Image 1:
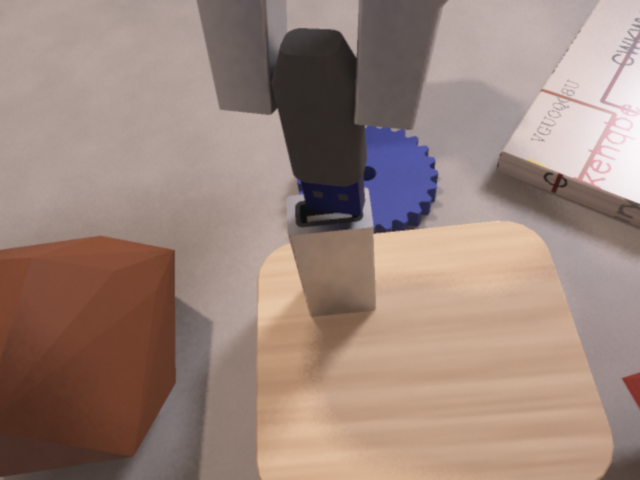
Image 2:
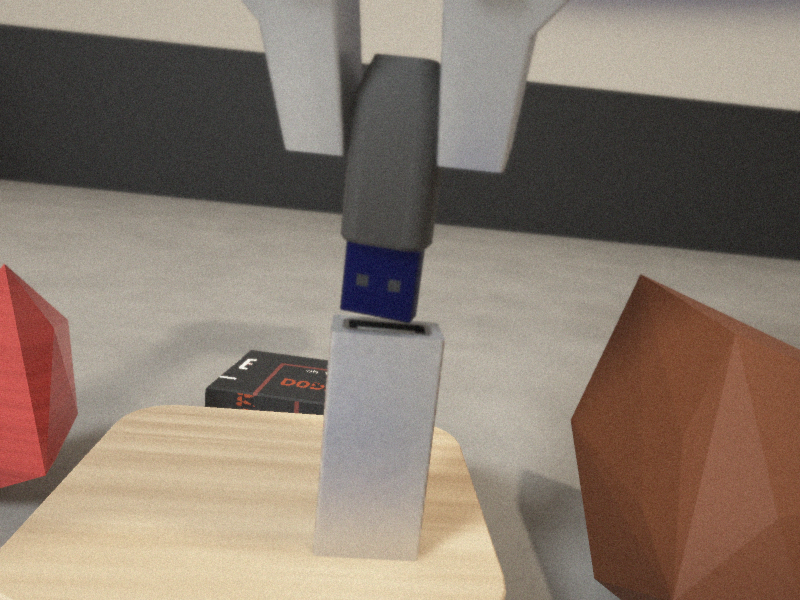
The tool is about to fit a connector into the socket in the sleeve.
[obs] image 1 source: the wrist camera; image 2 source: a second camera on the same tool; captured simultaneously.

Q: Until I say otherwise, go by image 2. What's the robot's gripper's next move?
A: Swing the connector's top 3° away from the camera, pivoting on its tip. Turn it 18° counterclockwise, as seen from its top. Move the connector 1.7 mm right. Then push it straight in.
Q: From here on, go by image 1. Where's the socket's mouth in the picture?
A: [328, 211]
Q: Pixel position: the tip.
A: [335, 205]
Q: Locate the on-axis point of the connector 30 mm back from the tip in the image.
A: [318, 91]
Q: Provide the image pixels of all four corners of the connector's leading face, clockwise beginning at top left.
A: [311, 194], [365, 200], [361, 217], [306, 209]
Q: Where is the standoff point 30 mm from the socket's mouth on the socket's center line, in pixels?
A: [313, 107]
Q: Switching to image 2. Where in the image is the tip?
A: [378, 313]
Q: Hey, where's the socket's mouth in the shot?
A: [387, 326]
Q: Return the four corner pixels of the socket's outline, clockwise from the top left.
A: [349, 319], [423, 325], [426, 334], [348, 328]
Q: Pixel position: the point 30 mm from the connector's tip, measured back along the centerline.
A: [400, 125]
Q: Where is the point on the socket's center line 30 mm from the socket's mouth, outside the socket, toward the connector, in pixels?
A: [406, 140]
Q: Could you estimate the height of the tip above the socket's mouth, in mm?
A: 2.1 mm
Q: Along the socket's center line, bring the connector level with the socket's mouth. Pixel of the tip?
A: [376, 325]
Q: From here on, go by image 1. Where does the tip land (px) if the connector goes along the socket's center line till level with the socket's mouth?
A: [336, 211]
